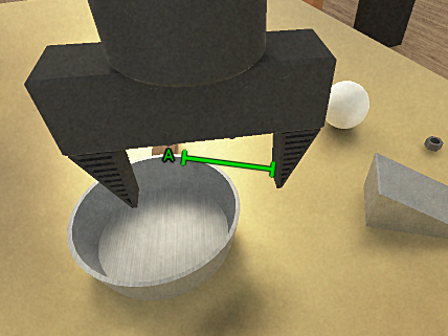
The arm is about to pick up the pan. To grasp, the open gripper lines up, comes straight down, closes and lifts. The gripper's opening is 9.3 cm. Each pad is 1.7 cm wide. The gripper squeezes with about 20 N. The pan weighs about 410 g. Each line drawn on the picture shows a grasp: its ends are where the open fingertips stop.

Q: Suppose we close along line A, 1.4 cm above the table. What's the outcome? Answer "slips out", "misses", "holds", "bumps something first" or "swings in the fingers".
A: bumps something first
